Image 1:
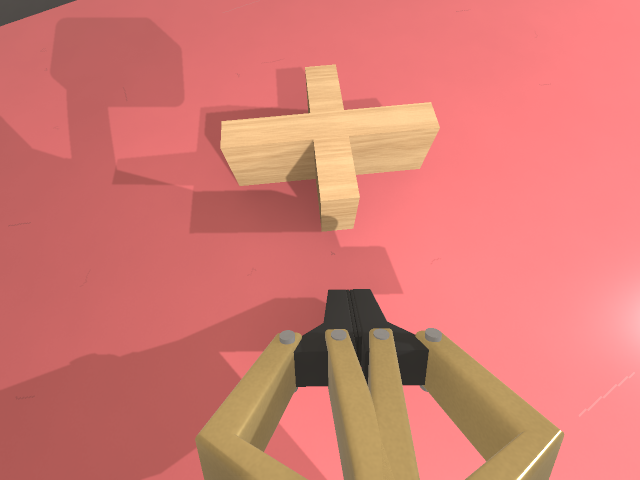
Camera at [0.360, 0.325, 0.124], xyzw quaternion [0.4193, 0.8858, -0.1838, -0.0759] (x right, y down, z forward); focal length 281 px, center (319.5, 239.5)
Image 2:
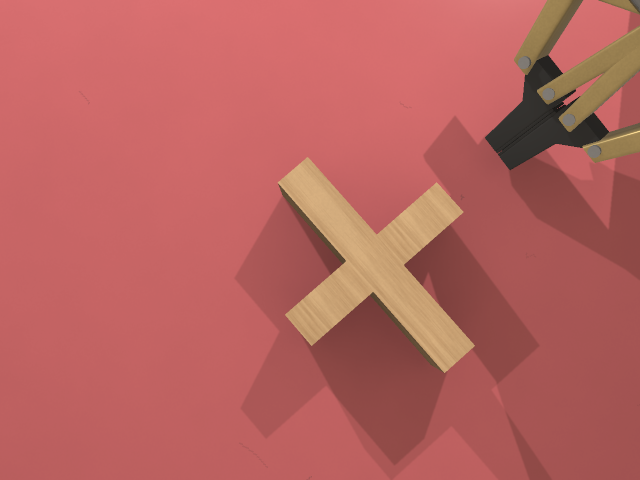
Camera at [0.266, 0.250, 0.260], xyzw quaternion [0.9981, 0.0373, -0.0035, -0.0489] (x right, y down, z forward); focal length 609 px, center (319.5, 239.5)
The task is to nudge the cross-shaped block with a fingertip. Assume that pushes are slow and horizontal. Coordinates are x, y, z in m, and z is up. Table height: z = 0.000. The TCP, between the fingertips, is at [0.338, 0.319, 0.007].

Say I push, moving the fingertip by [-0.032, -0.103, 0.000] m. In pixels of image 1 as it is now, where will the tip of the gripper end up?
[232, 135]

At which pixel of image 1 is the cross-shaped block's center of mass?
[328, 146]

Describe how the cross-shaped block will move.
It slides, and turns clockwise by about 35° (seen from above).
